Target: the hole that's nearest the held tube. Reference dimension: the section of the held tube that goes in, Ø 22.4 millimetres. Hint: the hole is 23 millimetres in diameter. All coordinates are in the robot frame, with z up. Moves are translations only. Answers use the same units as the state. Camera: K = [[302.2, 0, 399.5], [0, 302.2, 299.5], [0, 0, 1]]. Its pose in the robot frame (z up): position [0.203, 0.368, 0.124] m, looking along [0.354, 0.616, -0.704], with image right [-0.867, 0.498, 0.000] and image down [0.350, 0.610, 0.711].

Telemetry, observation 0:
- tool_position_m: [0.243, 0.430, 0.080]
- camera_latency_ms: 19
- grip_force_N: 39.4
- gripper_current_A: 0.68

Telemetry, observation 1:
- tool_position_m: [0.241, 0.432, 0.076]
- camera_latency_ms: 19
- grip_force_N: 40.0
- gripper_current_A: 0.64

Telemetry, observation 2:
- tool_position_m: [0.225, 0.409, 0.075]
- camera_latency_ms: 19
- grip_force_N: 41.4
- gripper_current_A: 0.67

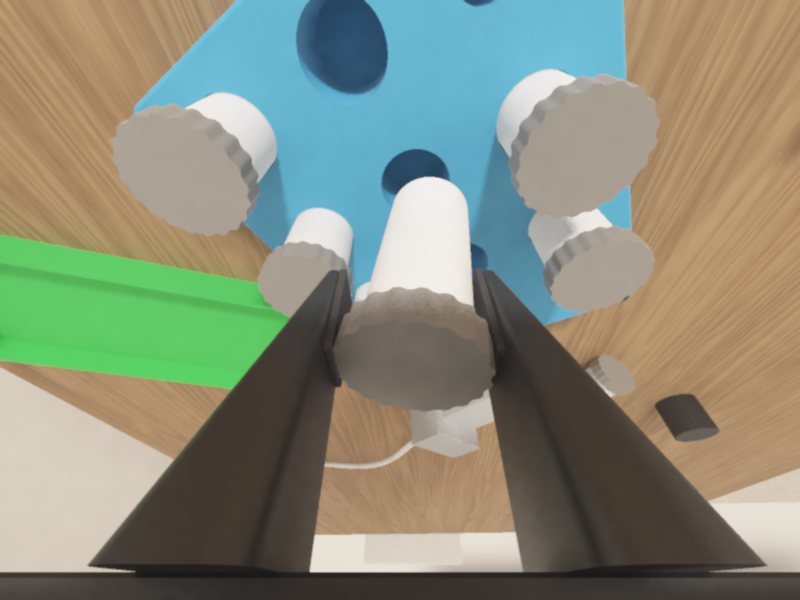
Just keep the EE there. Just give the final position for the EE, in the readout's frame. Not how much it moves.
[0.225, 0.409, 0.075]
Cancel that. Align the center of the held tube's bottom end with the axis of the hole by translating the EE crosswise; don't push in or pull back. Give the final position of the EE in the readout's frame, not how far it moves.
[0.227, 0.406, 0.075]
